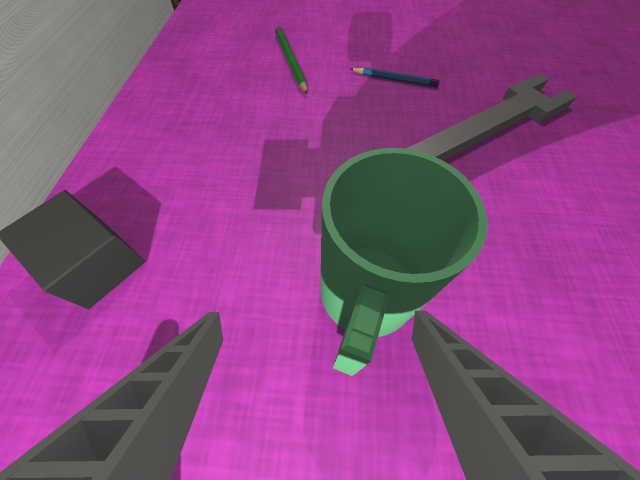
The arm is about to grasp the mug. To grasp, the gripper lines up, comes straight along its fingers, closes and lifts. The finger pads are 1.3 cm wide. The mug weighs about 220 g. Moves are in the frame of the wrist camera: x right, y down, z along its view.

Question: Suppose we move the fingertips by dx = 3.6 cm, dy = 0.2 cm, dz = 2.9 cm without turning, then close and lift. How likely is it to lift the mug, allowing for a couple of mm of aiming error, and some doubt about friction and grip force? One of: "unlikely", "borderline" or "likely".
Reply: likely

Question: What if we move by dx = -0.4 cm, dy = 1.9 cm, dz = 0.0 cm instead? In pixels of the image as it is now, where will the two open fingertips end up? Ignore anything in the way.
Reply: (209, 378) and (401, 376)

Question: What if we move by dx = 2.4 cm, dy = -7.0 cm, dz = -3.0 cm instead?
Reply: (272, 102) and (537, 102)

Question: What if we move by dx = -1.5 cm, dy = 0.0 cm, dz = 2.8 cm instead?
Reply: (210, 308) and (362, 307)

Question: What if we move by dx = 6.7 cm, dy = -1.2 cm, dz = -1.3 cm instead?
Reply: (411, 302) and (629, 300)

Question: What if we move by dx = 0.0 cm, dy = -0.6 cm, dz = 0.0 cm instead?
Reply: (221, 310) and (413, 308)

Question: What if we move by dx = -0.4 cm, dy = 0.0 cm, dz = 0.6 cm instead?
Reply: (216, 322) and (398, 320)

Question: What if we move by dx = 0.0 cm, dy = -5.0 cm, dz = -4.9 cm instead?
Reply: (138, 151) and (491, 150)

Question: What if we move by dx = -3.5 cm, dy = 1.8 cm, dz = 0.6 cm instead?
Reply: (139, 366) and (321, 365)
